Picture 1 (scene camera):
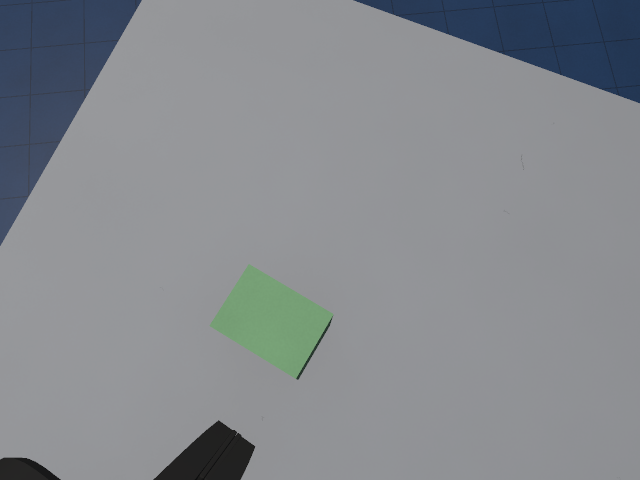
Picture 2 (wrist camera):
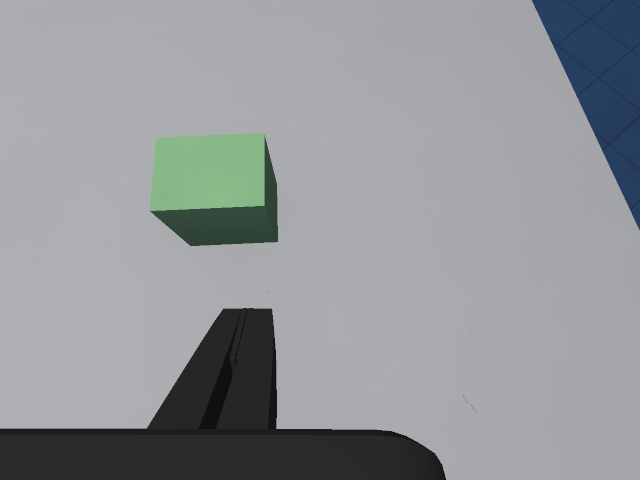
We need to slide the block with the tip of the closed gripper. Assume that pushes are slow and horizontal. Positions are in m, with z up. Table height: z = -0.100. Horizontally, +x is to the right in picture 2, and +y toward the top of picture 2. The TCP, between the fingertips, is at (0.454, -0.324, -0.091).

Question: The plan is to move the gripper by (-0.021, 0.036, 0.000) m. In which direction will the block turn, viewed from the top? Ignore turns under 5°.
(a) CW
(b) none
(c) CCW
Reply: a

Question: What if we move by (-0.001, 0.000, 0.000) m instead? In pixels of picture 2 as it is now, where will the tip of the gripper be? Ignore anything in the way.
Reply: (248, 320)

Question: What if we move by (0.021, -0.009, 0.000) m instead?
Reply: (312, 348)
